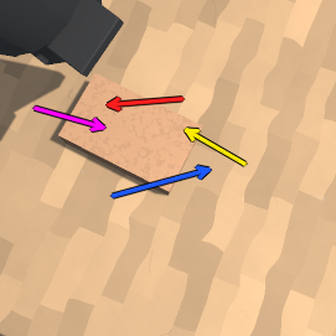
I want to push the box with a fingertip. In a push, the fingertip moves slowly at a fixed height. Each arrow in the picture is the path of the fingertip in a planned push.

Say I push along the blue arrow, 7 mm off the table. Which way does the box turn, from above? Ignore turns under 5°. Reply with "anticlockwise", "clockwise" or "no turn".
anticlockwise
